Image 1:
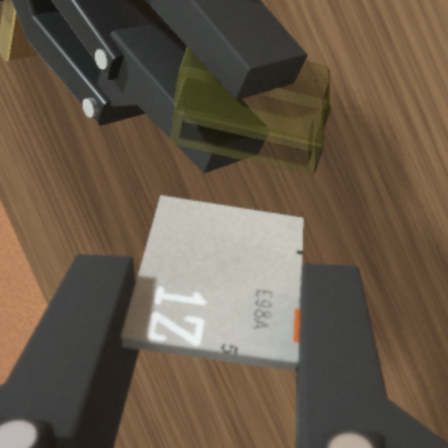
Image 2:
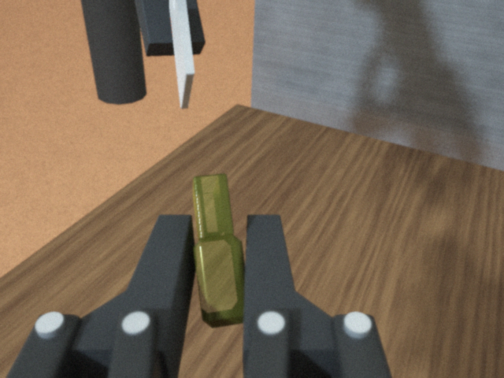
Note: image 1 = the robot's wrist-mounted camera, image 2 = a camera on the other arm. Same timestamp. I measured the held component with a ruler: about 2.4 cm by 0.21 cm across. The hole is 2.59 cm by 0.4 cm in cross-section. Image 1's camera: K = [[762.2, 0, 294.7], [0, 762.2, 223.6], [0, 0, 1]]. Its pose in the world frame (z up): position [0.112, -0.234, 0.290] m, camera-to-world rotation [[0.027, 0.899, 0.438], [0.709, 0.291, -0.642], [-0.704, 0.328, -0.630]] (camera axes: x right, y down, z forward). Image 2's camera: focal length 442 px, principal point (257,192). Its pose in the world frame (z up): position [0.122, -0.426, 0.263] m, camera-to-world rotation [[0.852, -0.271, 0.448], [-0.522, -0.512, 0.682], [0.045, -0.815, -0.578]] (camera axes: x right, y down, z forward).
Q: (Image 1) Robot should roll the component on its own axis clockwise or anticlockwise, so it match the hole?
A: clockwise
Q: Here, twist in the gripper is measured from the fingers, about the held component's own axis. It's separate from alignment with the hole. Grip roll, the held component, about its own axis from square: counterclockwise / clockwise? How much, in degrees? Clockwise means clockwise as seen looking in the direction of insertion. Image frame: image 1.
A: Clockwise, 7.8°
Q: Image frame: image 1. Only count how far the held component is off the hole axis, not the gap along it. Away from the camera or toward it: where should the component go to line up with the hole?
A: Away from it
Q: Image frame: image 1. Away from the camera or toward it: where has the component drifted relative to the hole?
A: Toward it
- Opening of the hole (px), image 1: (246,145)
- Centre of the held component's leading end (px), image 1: (231,210)
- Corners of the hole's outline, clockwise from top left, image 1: (182,121), (312,151), (307,167), (179,138)
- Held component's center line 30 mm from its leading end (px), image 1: (211,344)
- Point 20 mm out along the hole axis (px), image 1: (236,206)
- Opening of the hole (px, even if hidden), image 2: (207,185)
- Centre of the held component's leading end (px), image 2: (187,93)
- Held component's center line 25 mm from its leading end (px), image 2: (176,5)
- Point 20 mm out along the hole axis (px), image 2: (198,110)
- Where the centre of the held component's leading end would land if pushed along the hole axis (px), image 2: (197,185)
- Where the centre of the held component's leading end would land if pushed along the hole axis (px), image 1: (244,133)
